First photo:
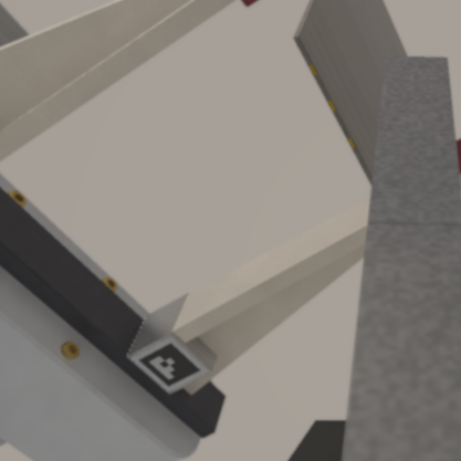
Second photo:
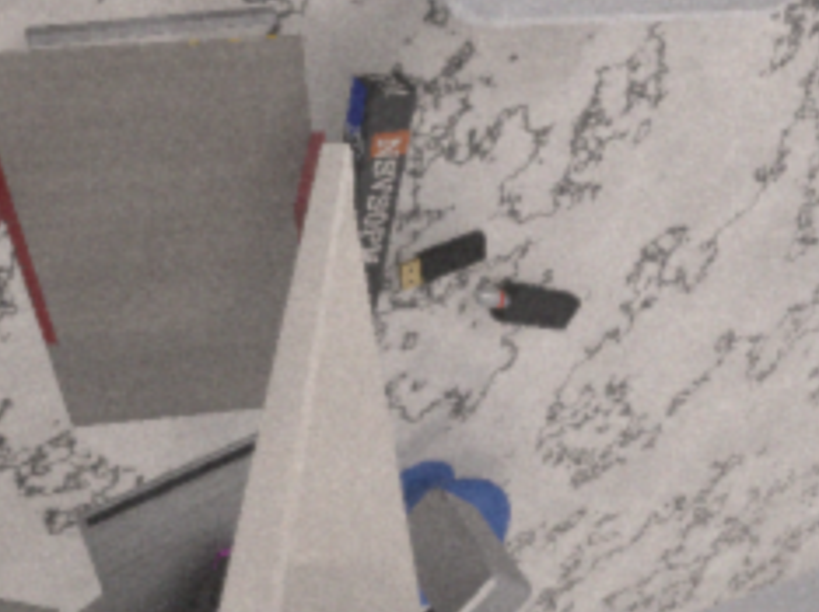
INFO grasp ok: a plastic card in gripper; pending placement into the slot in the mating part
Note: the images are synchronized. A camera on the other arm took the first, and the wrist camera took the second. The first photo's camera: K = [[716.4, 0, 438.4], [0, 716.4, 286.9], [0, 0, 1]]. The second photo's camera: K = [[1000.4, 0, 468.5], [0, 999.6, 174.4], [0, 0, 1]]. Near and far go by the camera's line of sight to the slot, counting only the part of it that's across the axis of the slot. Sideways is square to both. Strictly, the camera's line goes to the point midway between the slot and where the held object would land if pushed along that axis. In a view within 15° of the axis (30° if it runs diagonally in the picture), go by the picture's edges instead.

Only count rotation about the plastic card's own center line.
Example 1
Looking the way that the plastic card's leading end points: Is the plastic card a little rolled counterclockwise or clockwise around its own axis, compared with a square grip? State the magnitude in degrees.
8° counterclockwise

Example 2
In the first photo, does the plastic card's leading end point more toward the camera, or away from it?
toward

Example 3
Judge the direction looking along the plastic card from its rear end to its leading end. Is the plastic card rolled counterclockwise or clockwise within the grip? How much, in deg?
8° counterclockwise

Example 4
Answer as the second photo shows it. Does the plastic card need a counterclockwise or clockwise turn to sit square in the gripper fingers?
clockwise

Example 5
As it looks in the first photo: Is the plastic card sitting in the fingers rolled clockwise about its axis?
yes
